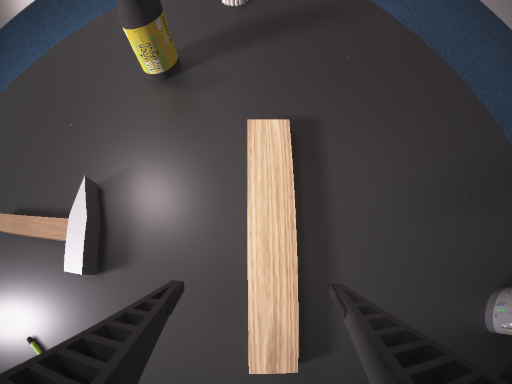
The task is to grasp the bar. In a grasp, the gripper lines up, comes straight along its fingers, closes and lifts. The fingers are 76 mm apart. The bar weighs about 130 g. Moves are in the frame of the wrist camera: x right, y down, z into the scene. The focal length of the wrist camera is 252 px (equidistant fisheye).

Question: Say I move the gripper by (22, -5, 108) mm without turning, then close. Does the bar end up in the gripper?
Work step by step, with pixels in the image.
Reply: Open fingertips: (238, 239) and (319, 239)
Their height above the table: 8 mm
Way in: clear.
The fingers overlap it by 14 mm from their tips.
Width at the pads: 42 mm
Once gripped, the pads press on it head-on.
Weight: about 130 g
Center of mass: (271, 241)
The pads can hold that.
Answer: Yes.

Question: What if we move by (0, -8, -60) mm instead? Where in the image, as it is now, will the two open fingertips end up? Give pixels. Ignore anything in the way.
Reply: (131, 326) and (383, 330)

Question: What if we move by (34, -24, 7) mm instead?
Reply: (249, 239) and (383, 238)

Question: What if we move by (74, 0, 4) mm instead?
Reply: (322, 282) and (433, 271)
